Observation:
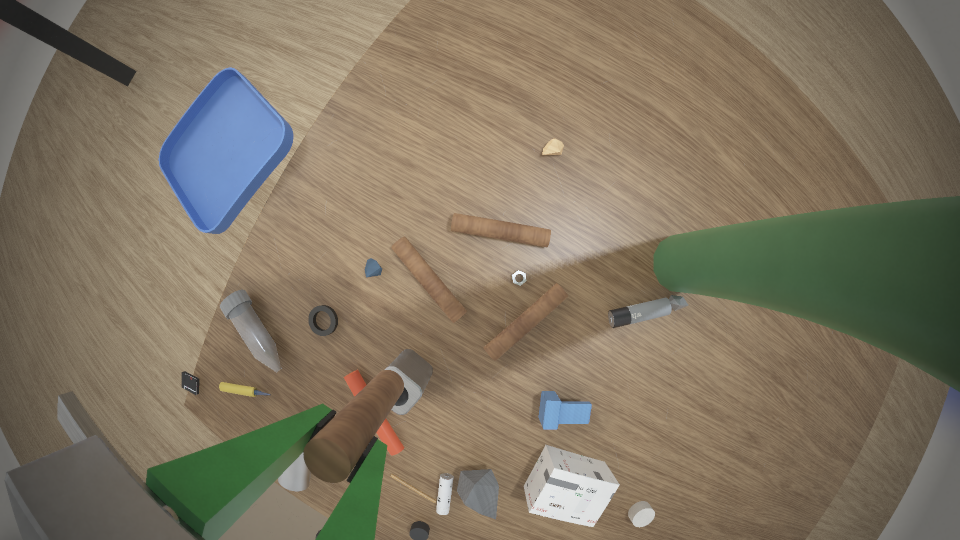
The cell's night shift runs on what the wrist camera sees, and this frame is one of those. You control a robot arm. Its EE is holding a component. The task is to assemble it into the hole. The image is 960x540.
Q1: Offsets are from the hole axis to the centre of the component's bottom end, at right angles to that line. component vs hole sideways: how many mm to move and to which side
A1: 16.2 mm, left
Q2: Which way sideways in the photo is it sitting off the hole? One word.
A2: right
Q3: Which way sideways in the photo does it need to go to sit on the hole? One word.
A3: left
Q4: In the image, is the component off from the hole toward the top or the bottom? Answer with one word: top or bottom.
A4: top
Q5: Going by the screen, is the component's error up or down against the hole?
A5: The error is up on the screen.
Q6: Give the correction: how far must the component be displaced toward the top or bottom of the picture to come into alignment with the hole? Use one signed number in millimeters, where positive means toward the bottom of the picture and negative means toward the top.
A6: +36.6 mm
